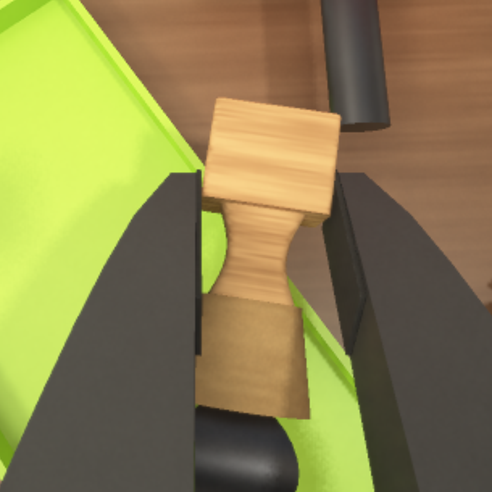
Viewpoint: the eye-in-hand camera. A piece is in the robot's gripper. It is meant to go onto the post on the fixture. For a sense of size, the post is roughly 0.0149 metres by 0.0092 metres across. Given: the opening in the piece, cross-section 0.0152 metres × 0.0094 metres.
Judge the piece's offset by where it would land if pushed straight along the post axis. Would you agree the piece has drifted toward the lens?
Yes

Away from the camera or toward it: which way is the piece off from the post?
toward

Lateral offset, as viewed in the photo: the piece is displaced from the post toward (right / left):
Left

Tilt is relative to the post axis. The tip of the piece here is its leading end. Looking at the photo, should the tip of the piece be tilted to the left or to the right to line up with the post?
To the left.

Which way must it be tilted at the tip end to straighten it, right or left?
left

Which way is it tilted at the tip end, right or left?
right
